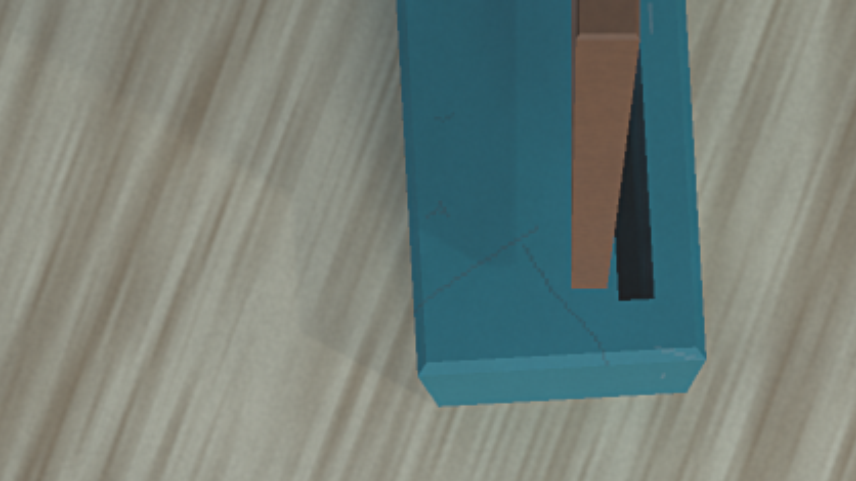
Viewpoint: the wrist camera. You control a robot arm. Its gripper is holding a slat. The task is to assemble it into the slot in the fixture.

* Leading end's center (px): (589, 84)
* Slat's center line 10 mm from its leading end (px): (591, 35)
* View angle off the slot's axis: 22°
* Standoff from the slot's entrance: 11 mm
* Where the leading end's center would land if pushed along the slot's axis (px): (587, 130)
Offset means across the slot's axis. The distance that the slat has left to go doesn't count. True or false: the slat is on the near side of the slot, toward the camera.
True
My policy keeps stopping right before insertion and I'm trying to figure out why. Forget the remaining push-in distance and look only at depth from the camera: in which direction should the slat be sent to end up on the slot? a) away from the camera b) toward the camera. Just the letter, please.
a
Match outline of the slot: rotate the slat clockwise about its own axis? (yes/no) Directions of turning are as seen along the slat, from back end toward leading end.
No
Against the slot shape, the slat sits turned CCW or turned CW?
CW
